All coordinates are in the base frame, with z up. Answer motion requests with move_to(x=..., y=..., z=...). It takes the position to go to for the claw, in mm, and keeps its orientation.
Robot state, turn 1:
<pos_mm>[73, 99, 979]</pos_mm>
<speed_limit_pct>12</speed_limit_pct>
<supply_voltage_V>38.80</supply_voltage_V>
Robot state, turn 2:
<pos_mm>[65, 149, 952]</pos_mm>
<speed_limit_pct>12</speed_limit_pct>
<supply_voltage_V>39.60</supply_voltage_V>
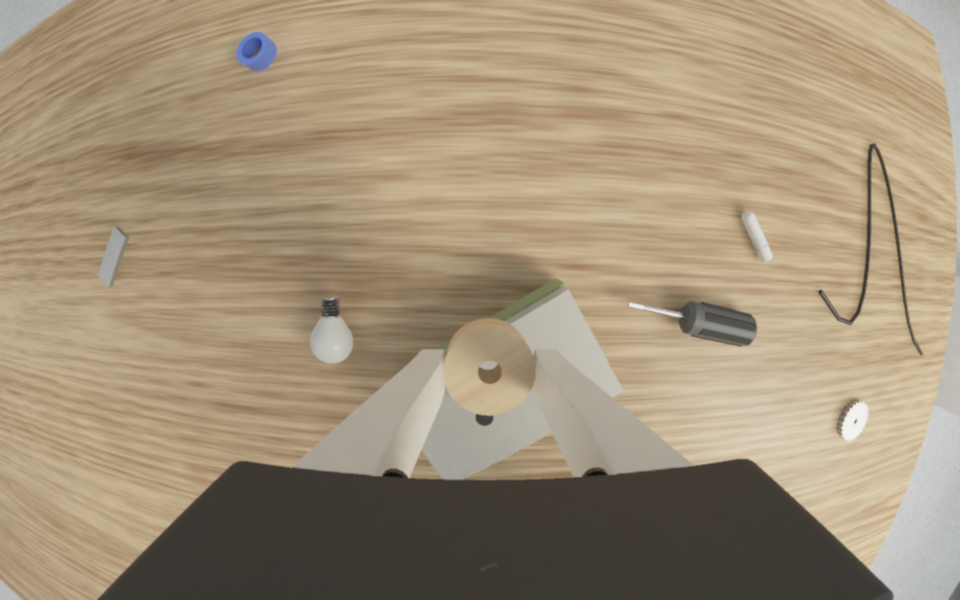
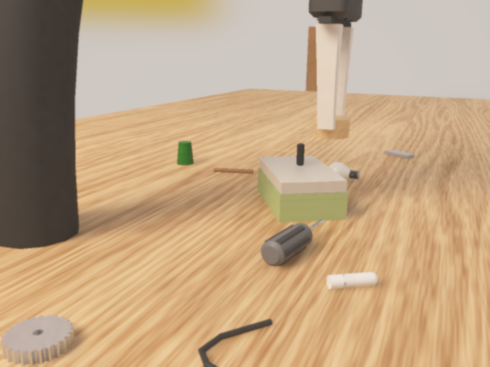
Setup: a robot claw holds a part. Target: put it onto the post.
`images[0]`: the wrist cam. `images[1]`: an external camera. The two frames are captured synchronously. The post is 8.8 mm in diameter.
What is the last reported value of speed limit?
12%
